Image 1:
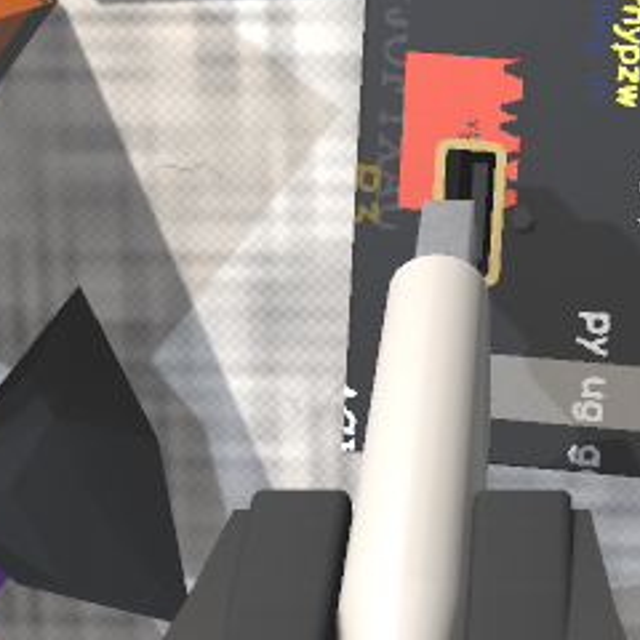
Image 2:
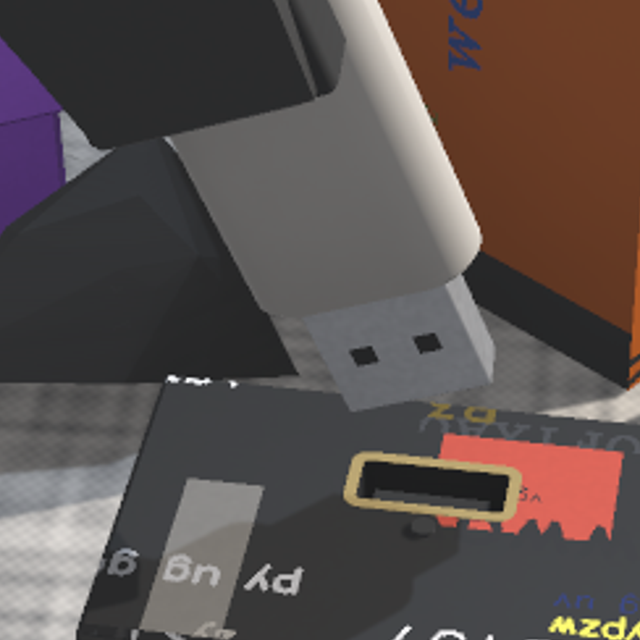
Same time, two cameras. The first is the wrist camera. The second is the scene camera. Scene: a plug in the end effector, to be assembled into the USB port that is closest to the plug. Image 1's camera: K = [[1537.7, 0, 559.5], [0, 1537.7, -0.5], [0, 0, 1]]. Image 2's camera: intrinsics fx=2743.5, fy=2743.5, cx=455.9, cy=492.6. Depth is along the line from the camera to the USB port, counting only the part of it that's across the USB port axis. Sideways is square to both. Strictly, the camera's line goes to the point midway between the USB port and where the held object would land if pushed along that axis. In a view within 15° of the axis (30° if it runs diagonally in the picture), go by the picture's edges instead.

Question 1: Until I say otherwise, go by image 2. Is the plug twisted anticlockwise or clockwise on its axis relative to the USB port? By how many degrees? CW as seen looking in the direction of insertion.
3.1° anticlockwise

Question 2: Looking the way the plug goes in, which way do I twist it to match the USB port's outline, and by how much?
Clockwise, 3.1°

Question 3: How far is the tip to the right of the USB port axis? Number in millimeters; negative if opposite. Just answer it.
-0.8

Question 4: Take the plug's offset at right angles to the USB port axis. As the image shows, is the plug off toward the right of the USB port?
No

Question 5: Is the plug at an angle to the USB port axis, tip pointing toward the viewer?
No

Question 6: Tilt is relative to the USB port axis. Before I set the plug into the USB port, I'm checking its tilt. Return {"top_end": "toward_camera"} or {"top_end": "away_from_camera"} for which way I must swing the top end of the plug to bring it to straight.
{"top_end": "away_from_camera"}

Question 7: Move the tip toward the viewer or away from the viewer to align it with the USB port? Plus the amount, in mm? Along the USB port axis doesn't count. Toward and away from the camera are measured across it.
0.2 mm toward

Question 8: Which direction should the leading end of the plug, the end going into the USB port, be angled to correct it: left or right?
left

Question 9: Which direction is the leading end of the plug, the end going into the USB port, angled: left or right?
right
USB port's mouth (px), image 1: (467, 212)
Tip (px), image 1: (450, 254)
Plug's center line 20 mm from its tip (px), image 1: (434, 411)
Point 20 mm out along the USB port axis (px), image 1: (437, 275)
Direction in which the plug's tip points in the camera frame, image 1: [0.00, -0.45, 0.89]
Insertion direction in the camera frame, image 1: [0.06, -0.12, 0.99]
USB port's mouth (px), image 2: (433, 486)
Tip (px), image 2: (423, 380)
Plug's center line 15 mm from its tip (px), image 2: (356, 243)
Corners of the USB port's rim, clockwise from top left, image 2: (364, 459), (510, 475), (503, 514), (354, 498)
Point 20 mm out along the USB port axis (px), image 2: (434, 295)
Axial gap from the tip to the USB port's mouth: 11.2 mm
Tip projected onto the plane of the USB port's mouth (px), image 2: (422, 485)
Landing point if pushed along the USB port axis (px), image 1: (466, 221)
